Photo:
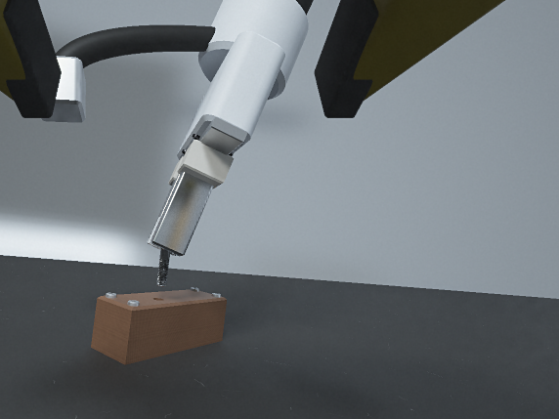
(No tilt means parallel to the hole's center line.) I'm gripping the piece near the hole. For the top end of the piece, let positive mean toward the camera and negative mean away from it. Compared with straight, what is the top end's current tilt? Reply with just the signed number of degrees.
12

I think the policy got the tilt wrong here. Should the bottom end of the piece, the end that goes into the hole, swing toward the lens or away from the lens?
toward
